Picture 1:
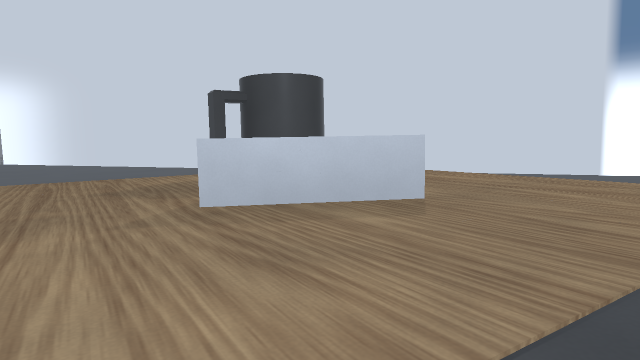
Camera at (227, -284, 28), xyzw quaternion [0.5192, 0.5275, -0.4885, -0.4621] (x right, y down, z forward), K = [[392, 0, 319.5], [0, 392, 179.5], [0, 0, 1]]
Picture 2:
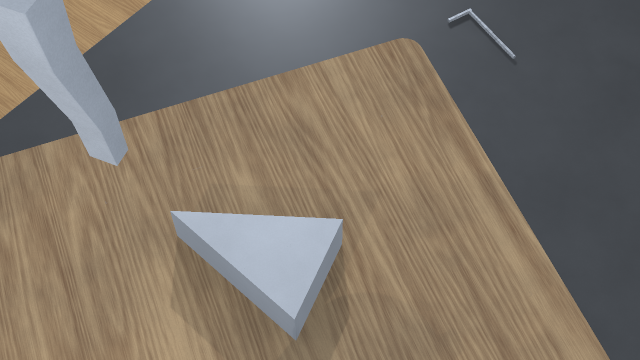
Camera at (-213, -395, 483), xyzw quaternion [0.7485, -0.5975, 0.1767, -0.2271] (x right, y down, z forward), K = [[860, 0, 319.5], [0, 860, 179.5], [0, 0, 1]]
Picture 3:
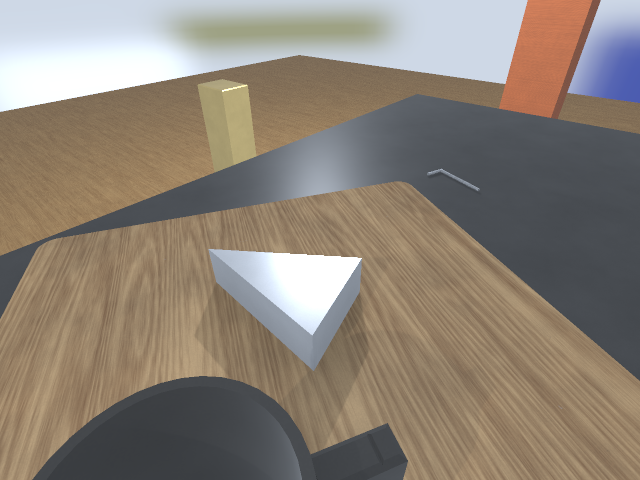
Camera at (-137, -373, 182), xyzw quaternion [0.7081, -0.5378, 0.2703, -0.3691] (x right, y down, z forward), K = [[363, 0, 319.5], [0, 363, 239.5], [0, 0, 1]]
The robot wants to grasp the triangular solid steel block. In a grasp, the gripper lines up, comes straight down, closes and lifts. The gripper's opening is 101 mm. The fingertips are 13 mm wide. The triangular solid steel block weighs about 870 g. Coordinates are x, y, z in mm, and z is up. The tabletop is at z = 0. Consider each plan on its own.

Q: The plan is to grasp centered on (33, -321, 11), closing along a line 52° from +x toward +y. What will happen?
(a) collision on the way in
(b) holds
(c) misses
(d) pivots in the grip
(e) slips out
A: e

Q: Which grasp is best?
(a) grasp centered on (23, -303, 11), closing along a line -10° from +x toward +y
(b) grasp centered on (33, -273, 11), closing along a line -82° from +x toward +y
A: (a)
